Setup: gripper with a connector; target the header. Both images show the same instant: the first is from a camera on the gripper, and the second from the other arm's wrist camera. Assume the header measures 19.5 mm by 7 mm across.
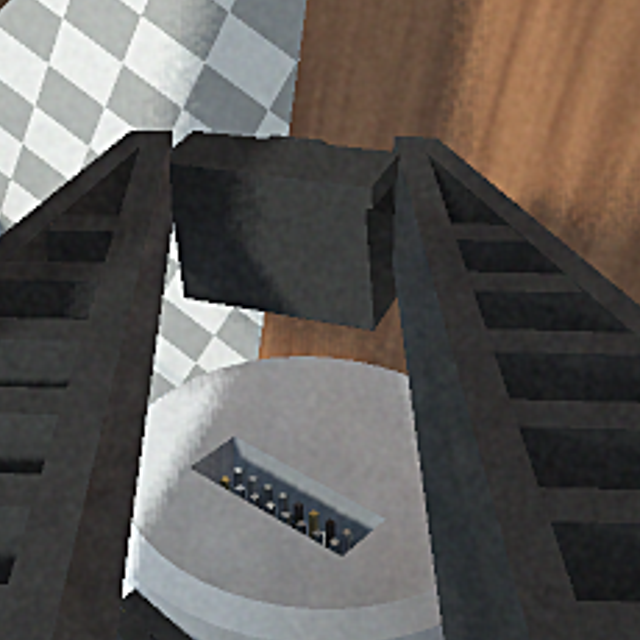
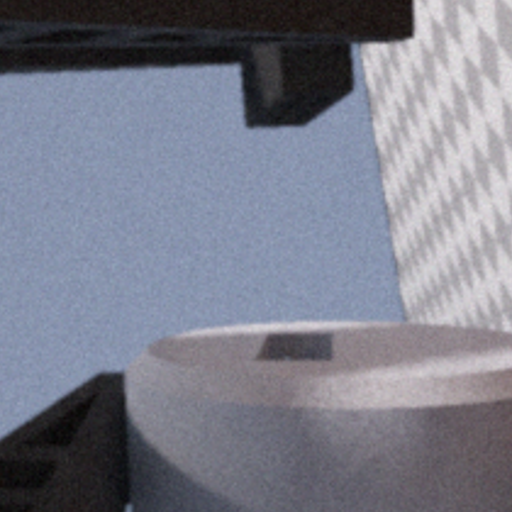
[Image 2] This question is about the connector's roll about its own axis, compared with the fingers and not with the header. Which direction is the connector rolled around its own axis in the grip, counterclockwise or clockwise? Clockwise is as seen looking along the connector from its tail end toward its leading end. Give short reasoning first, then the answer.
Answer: Across its leading end, its midline runs from [262, 113] to [329, 110]
Square in the fingers, that would run from [268, 111] to [322, 113]
So it's rolled about 25° clockwise
=> Clockwise
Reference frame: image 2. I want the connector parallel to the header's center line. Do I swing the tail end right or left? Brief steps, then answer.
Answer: Leading end at [296, 112]
10 mm back along its center line: [287, 4]
If it were straight, that would be at [295, 2]
The difference has a component of 8.2 px left
At about 10.66 px/mm, that's 8.2 / 10.66 = 0.8 mm
Its tail end leans asin(0.8 / 10) = 5° that way, so its leading end points right
=> Right
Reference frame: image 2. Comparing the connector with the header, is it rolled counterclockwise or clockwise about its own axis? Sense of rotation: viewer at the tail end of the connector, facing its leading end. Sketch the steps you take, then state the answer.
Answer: Across its leading end, its midline runs from [262, 113] to [329, 110]
Matched to the header, that would run from [262, 115] to [330, 109]
So it's rolled about 15° counterclockwise
=> Counterclockwise
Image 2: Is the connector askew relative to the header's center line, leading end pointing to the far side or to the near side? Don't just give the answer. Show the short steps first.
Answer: If it were straight, the connector would be seen about 94° from end-on
It's seen about 99° from end-on
Its tail end leans 99 - 94 = 5° to the far side, so its leading end points to the near side
=> Near side
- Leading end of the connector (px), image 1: [290, 297]
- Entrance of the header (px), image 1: [284, 492]
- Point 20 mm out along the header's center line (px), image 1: [290, 319]
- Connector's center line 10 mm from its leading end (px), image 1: [280, 201]
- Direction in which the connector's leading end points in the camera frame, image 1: [0.10, 0.91, 0.40]
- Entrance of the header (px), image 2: [297, 345]
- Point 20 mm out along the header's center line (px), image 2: [296, 137]
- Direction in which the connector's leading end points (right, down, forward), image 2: [0.08, 0.99, 0.09]
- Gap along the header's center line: 22.3 mm
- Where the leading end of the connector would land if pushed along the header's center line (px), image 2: [297, 345]
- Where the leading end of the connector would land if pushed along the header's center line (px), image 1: [284, 492]
